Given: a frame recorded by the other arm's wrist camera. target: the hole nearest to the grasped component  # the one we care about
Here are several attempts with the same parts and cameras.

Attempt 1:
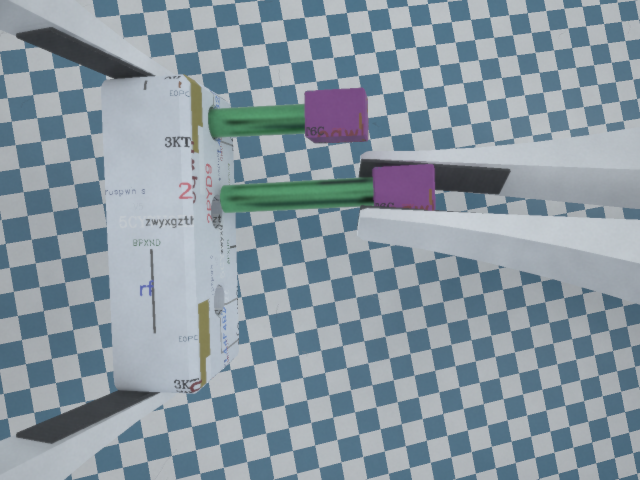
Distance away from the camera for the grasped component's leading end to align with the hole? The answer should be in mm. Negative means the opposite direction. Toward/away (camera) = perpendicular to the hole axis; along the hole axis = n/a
-1.0
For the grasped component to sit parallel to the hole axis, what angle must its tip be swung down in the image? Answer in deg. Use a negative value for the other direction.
-2
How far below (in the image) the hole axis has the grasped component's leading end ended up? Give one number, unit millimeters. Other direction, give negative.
-3.8
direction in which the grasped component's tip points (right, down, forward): [-0.99, 0.04, 0.14]

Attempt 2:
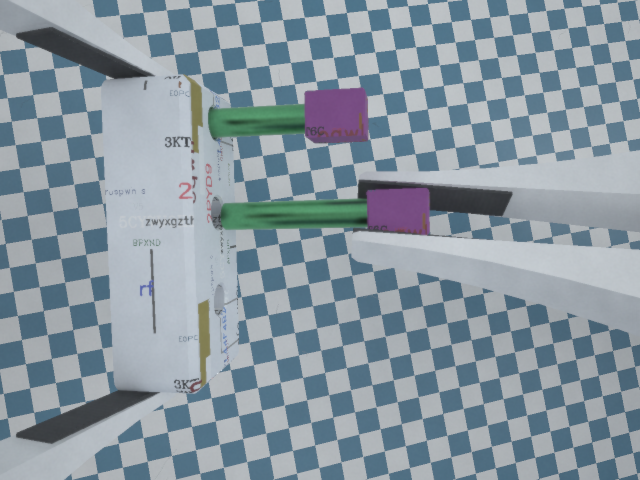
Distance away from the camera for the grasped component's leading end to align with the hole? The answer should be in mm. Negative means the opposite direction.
-4.5
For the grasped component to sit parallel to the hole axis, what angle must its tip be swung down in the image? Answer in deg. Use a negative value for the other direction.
-1
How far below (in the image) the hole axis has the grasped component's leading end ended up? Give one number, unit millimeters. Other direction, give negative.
1.2
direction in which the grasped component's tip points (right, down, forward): [-0.97, 0.02, 0.23]
